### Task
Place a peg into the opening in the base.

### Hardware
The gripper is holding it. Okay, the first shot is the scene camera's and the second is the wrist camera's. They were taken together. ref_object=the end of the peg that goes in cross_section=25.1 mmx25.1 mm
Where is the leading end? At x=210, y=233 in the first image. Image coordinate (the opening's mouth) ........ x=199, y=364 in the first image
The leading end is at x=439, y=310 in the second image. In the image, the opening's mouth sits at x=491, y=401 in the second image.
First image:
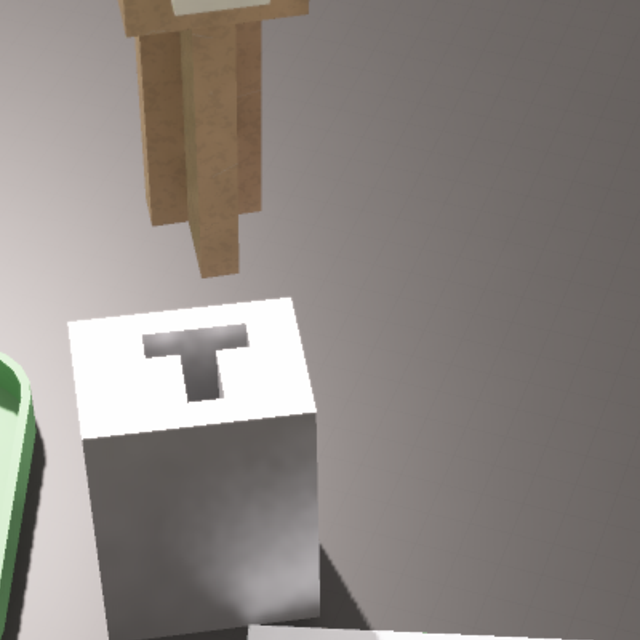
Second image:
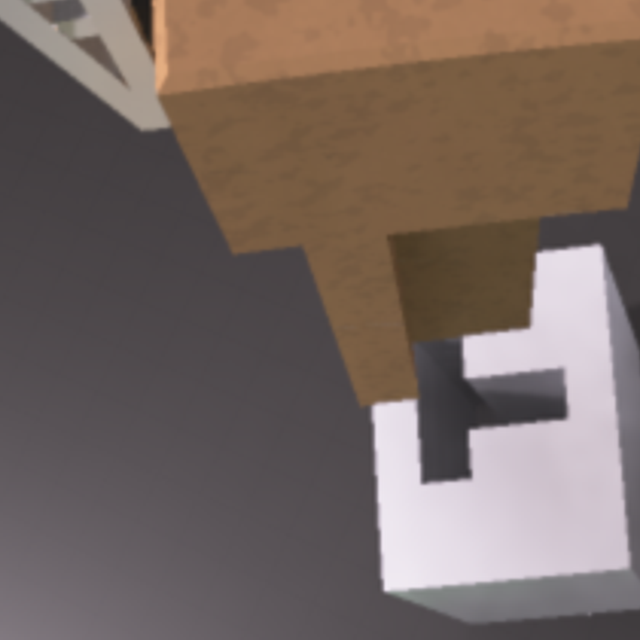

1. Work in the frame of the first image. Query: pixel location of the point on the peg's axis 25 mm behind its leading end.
x=207, y=157
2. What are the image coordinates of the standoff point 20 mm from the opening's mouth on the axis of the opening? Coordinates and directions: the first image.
x=195, y=300
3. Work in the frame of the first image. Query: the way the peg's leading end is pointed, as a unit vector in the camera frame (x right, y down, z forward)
[-0.04, 0.52, 0.85]
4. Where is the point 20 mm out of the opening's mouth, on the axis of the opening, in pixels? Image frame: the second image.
x=467, y=373
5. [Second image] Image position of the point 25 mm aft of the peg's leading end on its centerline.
x=432, y=252
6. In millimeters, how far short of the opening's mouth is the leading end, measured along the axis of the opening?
40 mm
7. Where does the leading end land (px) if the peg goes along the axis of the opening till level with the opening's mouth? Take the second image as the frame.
x=490, y=375
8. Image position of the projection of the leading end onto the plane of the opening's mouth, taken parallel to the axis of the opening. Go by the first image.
x=218, y=362
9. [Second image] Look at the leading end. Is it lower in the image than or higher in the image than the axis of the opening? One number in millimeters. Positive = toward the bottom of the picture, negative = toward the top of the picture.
-5
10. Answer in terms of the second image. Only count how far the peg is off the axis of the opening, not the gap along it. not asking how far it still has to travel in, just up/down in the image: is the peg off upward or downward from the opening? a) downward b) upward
b
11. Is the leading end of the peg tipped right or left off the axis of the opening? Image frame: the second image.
left
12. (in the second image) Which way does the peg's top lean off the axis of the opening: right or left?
right
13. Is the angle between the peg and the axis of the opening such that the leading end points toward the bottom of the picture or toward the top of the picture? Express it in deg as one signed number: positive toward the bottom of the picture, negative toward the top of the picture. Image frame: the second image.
1
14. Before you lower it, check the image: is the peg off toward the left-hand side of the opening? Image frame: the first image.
No
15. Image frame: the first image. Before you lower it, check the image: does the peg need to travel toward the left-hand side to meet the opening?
Yes
